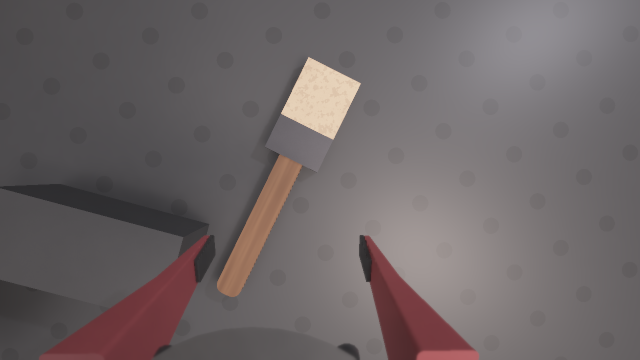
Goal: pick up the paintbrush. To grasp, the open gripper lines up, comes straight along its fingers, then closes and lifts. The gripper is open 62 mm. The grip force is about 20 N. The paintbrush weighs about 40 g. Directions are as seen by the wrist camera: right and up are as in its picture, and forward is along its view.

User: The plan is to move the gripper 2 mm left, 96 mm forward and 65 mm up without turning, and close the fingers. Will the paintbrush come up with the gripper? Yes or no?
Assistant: No
